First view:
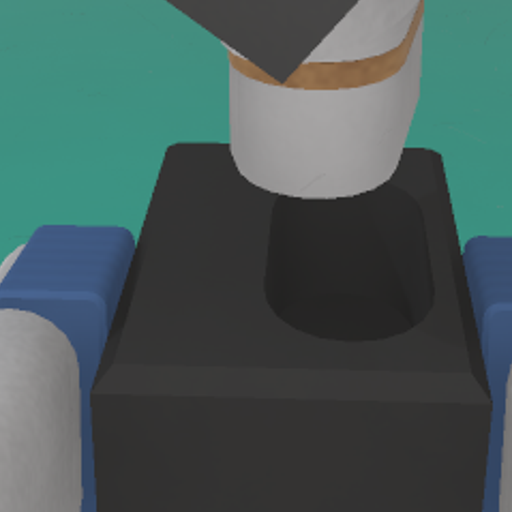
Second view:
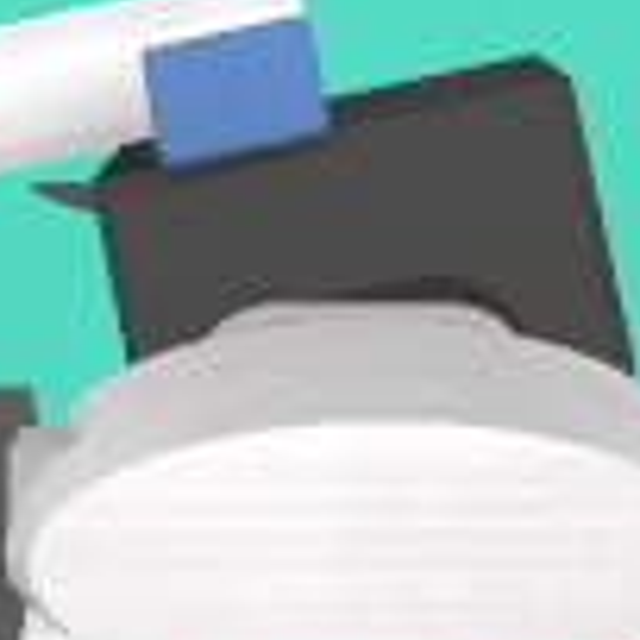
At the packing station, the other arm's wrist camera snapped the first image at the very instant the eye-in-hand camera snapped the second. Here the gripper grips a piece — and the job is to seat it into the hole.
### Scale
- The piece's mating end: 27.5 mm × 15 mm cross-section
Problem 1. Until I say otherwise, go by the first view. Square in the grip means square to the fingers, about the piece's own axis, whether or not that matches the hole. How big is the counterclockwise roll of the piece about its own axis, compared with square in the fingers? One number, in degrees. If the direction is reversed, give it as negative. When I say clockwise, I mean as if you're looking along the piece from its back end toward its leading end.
0
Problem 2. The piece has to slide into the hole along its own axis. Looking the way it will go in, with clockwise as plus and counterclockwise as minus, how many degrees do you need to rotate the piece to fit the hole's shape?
-12°
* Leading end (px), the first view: (330, 128)
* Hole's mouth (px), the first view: (348, 247)
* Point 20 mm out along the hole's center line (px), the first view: (355, 60)
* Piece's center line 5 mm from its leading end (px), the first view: (331, 79)
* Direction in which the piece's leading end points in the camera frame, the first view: [-0.01, 0.95, 0.32]
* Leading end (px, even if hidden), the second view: (362, 398)
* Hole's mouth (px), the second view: (365, 386)
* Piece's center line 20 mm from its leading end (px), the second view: (371, 463)
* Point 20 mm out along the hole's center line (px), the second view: (370, 449)
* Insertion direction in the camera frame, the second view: [0.02, 0.06, 1.00]
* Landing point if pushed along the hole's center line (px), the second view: (359, 362)
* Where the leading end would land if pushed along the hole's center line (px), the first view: (327, 247)
